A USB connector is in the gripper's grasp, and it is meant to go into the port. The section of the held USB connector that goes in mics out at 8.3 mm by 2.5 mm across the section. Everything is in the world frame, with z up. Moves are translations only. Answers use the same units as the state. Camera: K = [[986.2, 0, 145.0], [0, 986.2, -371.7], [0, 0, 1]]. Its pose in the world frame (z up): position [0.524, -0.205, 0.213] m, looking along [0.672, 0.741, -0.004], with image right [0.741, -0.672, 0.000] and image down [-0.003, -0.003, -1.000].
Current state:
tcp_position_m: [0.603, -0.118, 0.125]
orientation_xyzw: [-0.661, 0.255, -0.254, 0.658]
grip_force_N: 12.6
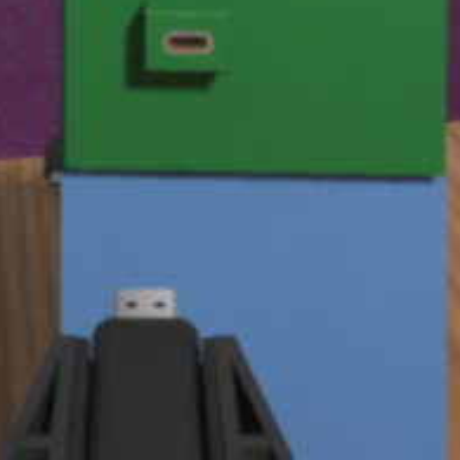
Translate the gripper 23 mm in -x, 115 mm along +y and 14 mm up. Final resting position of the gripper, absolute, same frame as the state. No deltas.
[0.580, -0.003, 0.139]
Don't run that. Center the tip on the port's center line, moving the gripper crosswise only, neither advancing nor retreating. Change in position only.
[0.004, -0.004, 0.000]
